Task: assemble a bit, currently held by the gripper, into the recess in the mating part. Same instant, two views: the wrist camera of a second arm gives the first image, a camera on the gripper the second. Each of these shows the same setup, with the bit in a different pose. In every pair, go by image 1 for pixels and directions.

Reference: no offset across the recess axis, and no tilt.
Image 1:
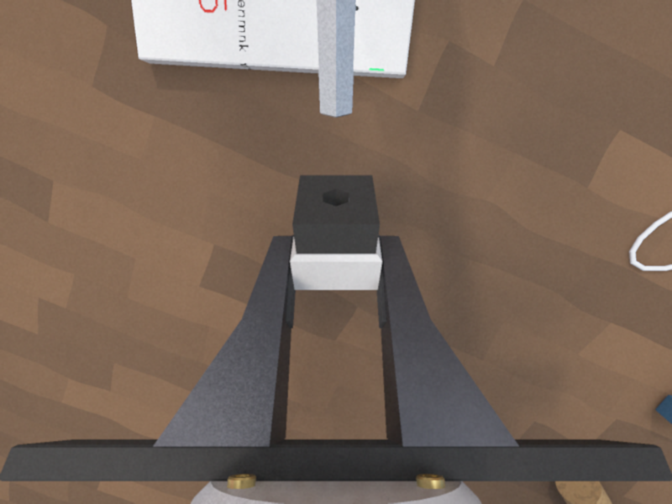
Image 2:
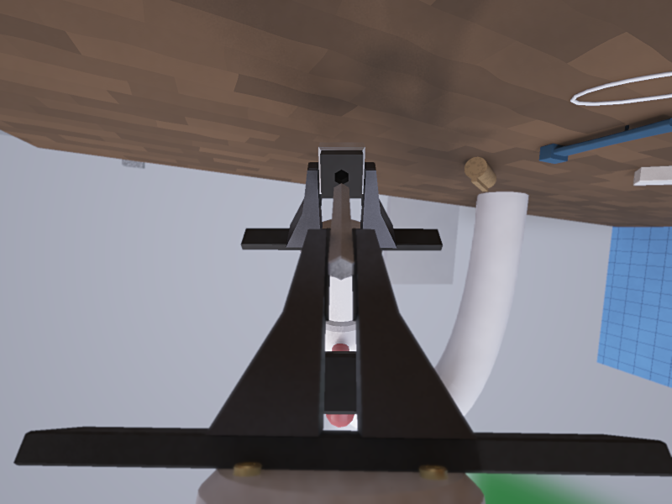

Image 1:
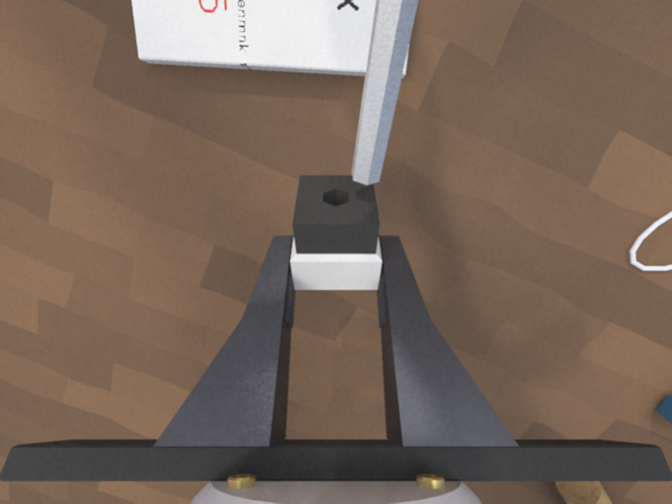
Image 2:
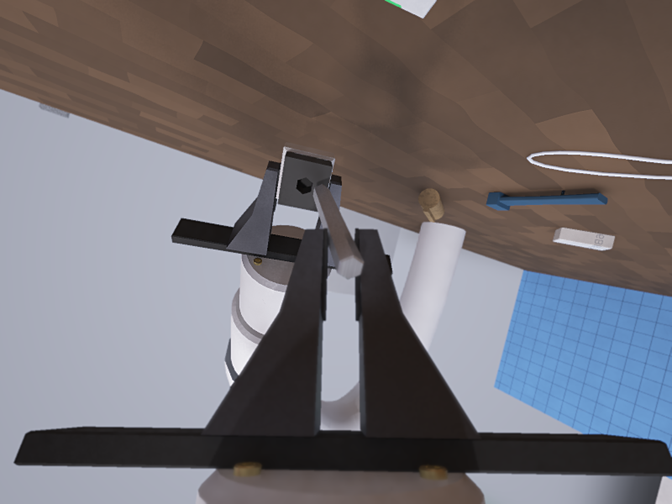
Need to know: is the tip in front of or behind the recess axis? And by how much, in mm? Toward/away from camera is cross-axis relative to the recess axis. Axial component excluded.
behind, 0.8 mm

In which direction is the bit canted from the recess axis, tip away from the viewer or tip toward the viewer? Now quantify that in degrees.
toward, 1.7°

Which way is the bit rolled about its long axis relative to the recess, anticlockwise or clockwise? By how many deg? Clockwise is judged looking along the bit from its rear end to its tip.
anticlockwise, 3.4°
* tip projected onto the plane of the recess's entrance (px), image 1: [363, 196]
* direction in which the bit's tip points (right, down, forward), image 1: [-0.09, 0.71, 0.69]

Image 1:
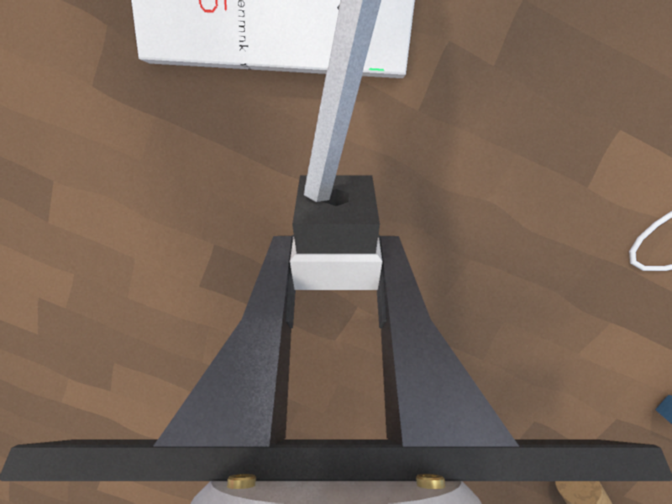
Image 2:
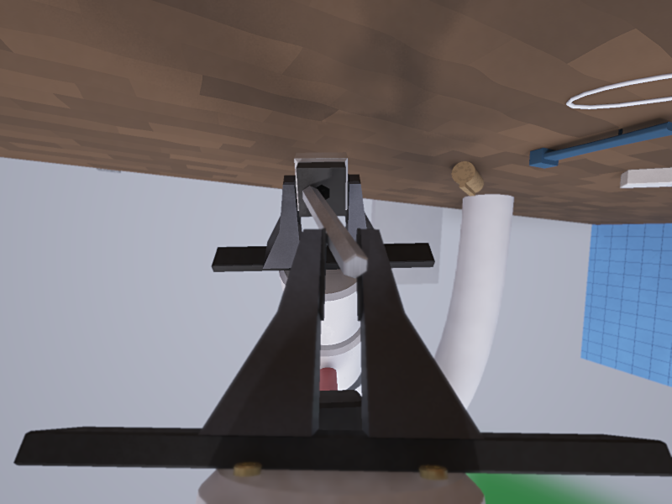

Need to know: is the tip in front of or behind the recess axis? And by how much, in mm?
behind, 0.3 mm

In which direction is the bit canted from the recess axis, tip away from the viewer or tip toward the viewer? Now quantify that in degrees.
toward, 0.1°

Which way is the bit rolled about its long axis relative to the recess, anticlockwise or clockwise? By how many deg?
0.0°
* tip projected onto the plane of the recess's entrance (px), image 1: [316, 197]
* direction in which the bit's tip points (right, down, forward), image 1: [-0.23, 0.69, 0.69]

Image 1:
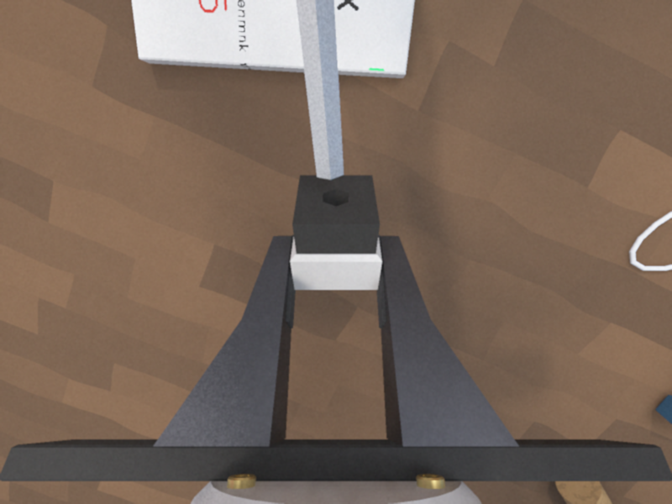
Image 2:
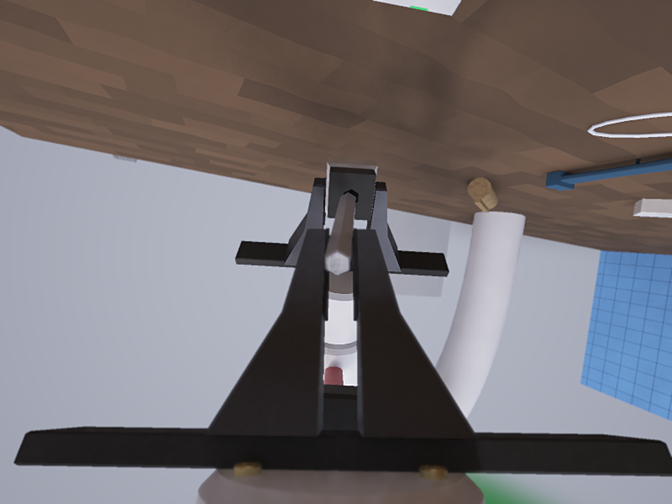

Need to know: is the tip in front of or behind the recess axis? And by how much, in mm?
behind, 0.6 mm

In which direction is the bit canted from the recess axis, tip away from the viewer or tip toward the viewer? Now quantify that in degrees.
toward, 3.9°

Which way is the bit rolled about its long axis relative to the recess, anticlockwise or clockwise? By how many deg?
anticlockwise, 3.7°
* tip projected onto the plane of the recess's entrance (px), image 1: [330, 196]
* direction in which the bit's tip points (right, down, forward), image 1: [0.07, 0.75, 0.66]

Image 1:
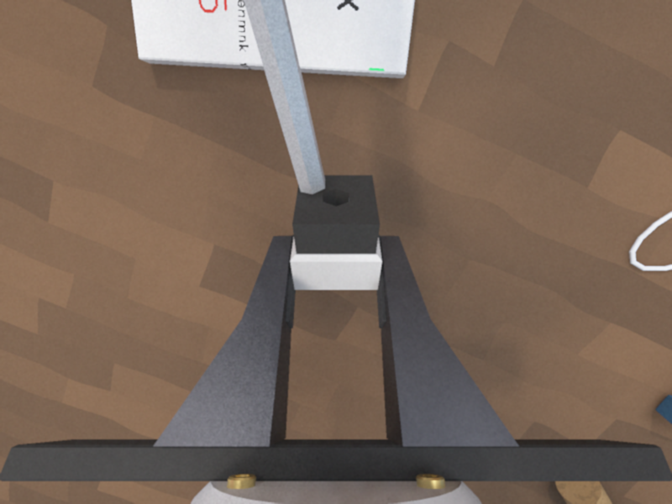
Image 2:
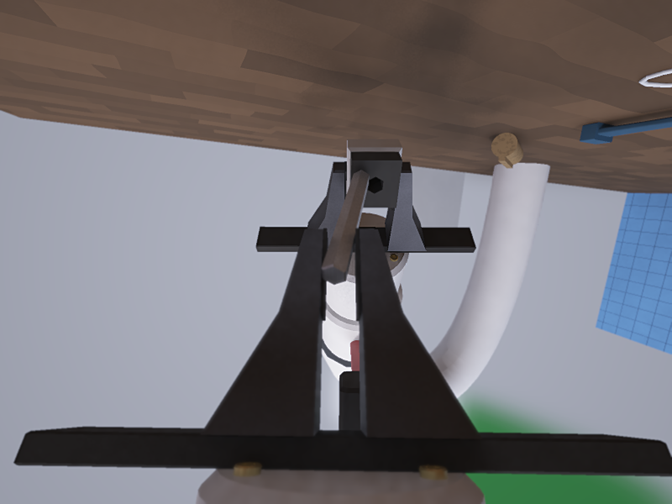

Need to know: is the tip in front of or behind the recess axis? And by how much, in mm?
behind, 3.8 mm

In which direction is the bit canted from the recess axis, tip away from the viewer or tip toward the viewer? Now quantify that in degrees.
away, 0.1°

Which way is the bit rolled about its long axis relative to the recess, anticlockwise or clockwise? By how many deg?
0.0°
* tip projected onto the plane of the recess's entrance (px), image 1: [313, 189]
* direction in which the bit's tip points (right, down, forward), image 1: [0.17, 0.68, 0.71]

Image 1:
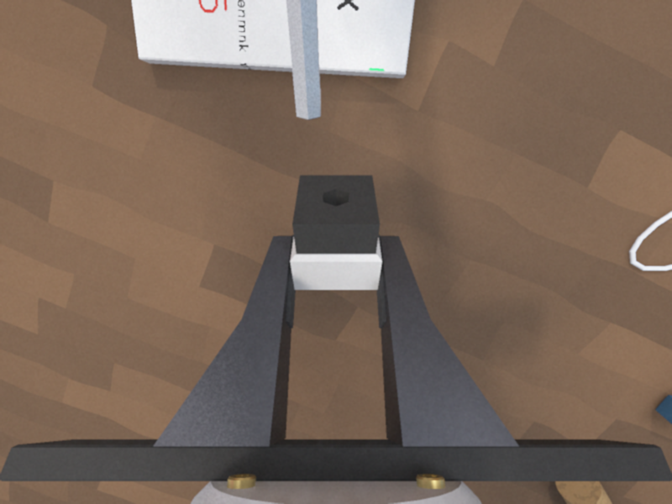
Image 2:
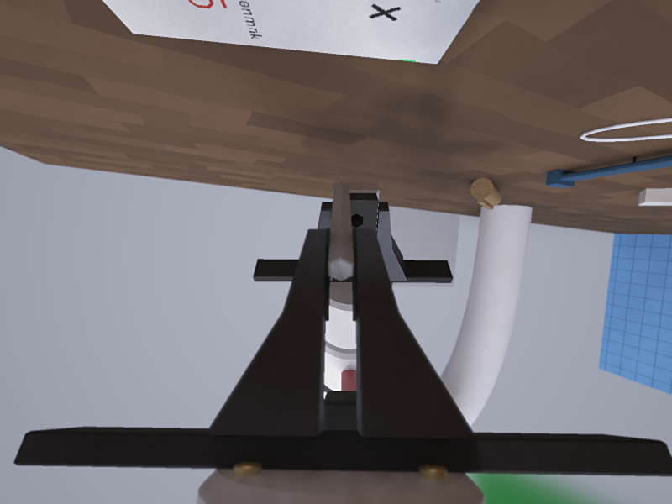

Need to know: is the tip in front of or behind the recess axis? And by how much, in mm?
behind, 20.4 mm

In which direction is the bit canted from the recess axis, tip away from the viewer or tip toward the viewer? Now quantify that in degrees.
away, 1.1°

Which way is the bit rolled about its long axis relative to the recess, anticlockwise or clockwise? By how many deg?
0.0°
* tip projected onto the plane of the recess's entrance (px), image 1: [311, 158]
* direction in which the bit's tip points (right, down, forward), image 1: [0.00, 0.69, 0.73]
